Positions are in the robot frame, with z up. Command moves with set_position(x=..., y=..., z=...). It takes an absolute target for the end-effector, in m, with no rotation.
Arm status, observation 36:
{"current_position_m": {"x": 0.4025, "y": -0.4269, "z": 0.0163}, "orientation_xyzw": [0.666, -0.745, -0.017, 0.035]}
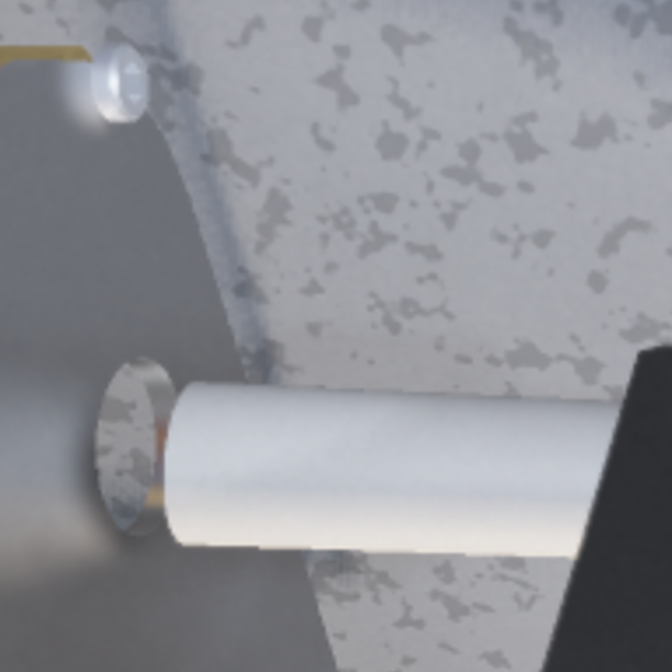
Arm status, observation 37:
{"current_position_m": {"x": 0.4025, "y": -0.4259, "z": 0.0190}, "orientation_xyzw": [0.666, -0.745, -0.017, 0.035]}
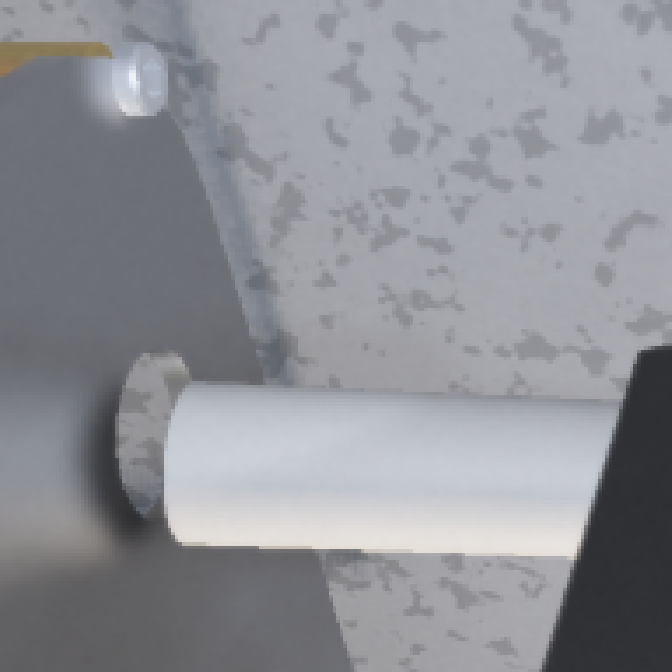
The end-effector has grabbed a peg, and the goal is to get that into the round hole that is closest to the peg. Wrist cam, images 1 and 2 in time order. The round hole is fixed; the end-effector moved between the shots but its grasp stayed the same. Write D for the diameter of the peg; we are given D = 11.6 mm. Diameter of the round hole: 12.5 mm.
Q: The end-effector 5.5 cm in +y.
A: set_position(x=0.4025, y=-0.3709, z=0.0190)
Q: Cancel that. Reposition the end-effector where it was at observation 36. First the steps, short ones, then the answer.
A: Now at {"x": 0.4025, "y": -0.4259, "z": 0.0190}
Move by {"x": 0.0000, "y": -0.0010, "z": -0.0027}
x: 0.4025 + 0.0000 = 0.4025
y: -0.4259 - 0.0010 = -0.4269
z: 0.0190 - 0.0027 = 0.0163
=> set_position(x=0.4025, y=-0.4269, z=0.0163)
